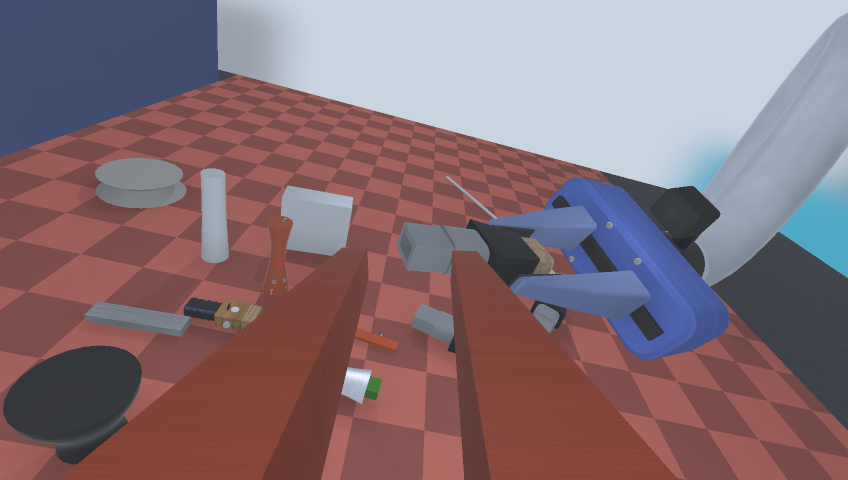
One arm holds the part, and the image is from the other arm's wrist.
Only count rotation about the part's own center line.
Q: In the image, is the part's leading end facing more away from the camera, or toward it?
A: toward

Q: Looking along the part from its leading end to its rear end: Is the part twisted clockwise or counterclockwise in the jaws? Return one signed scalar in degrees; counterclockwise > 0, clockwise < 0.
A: 15

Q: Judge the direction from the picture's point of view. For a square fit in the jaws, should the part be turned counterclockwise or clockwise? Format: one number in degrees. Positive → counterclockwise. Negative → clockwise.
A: -15

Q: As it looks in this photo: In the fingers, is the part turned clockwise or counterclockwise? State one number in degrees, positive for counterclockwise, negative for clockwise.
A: 15
